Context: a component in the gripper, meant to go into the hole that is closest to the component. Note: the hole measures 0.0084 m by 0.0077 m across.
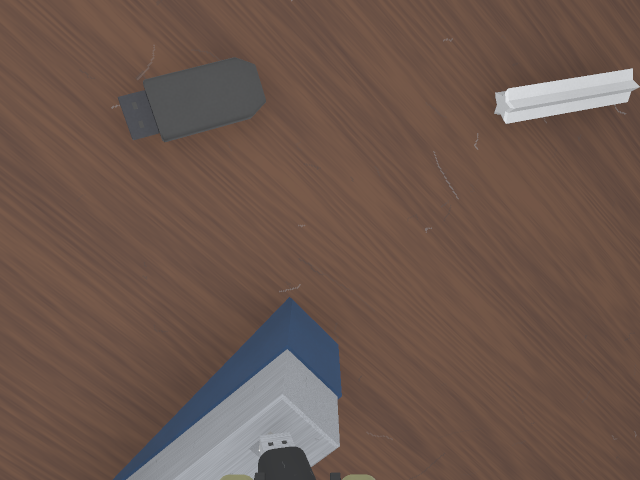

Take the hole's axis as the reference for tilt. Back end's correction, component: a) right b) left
b
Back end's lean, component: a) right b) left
a
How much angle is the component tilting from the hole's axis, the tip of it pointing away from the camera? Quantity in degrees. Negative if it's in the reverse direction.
15.3
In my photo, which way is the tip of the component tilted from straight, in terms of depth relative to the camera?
Away from the camera
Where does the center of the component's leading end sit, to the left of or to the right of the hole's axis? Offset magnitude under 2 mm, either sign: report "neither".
neither
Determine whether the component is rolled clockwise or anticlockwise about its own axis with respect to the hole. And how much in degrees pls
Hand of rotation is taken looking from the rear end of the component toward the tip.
42.2° clockwise
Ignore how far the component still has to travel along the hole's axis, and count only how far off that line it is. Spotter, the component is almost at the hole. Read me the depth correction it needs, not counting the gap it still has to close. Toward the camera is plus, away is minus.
-4.3 mm
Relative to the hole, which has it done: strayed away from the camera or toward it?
toward
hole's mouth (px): (269,448)
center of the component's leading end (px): (274,446)
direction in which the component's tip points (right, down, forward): [-0.23, -0.10, 0.97]
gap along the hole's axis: 4.1 mm
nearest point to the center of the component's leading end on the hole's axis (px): (267,459)
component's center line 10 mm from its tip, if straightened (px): (271,474)
